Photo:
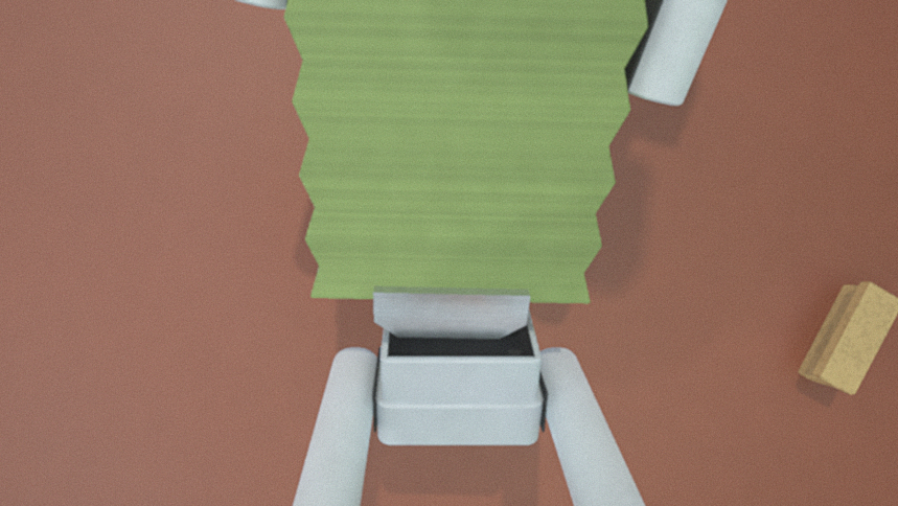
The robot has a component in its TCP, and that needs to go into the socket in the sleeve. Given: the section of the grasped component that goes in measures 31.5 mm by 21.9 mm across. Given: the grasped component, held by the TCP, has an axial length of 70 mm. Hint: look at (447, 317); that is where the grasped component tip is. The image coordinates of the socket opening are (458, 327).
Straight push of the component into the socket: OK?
Not yet. Move the component 0.0027 m right and 0.0011 m farther from the camera. Then push it straight in.
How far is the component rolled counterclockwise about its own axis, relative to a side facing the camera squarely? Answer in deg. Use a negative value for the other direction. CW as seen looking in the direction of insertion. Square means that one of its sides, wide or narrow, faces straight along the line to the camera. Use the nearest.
+3
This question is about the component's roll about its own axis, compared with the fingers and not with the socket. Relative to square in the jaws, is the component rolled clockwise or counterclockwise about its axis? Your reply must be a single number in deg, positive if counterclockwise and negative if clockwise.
0
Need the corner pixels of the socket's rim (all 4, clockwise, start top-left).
(391, 301), (521, 301), (535, 357), (386, 357)
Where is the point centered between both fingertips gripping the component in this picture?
(460, 50)
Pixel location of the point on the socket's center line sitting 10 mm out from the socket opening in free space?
(460, 290)
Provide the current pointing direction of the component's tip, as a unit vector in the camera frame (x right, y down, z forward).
[-0.02, 0.83, 0.56]
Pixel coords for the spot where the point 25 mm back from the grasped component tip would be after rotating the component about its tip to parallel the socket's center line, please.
(449, 216)
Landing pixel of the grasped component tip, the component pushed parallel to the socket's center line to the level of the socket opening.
(447, 329)
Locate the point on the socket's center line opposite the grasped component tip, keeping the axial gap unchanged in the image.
(459, 315)
